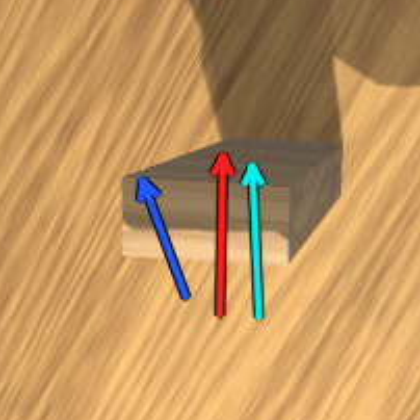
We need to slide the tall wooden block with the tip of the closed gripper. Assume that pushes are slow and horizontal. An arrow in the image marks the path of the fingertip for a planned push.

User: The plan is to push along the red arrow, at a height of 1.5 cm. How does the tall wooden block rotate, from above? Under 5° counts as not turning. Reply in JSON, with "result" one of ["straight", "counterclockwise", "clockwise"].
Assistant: {"result": "clockwise"}
